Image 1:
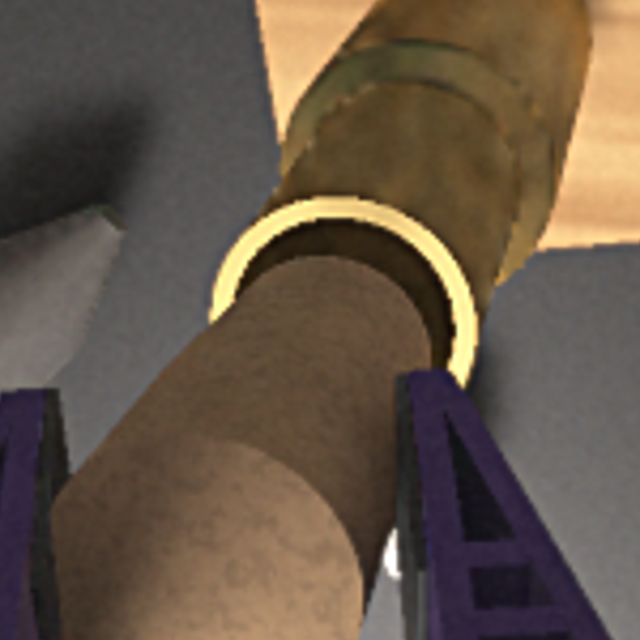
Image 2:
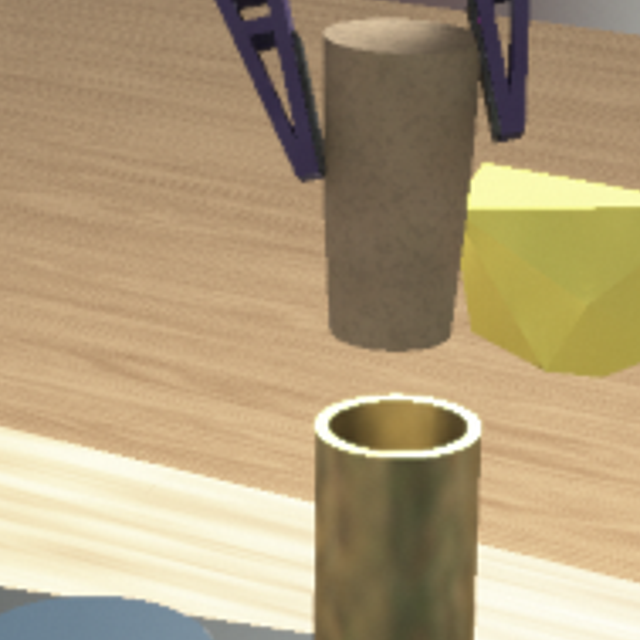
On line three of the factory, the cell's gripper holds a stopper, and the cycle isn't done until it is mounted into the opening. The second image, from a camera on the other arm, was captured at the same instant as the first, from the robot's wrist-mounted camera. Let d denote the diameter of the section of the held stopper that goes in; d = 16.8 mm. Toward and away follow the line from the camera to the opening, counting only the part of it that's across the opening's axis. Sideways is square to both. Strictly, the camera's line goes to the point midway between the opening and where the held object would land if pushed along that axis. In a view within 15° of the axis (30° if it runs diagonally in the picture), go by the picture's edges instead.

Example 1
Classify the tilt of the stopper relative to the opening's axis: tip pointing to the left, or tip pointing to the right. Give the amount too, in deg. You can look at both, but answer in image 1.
Right, 1 deg
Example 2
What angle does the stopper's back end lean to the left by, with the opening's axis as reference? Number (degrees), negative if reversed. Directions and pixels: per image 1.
1
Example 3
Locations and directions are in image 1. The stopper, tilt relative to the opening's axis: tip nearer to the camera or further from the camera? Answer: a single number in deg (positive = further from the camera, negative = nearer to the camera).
-1
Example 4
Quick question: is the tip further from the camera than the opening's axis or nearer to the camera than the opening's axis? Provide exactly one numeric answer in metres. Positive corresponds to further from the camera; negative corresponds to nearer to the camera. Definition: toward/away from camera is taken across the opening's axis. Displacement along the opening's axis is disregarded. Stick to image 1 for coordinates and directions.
-0.0029
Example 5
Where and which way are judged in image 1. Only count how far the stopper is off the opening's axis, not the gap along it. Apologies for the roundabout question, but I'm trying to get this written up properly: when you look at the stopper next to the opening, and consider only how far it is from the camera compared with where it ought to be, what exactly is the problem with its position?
It's too close to the camera
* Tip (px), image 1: (328, 355)
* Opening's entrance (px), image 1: (342, 325)
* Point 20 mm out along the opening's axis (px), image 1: (291, 430)
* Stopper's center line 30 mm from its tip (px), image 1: (219, 548)
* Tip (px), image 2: (390, 330)
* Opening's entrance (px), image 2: (398, 425)
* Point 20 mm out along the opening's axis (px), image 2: (401, 266)
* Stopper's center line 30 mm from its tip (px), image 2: (401, 77)
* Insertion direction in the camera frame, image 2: [-0.02, 0.93, 0.38]
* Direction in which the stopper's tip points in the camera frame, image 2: [-0.05, 0.93, 0.38]
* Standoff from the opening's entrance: 0.0130 m
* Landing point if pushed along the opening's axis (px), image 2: (388, 433)
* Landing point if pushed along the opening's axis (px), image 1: (358, 293)
